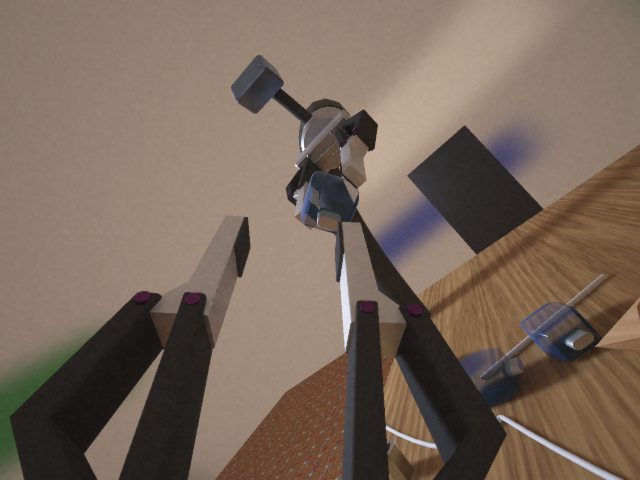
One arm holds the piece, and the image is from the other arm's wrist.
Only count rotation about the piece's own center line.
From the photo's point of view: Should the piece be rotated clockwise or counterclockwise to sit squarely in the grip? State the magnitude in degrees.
clockwise, 26°
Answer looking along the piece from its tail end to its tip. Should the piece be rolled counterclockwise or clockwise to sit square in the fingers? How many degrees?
counterclockwise, 26°
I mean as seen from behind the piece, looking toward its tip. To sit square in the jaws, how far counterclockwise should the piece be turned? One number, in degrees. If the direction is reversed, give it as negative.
+26
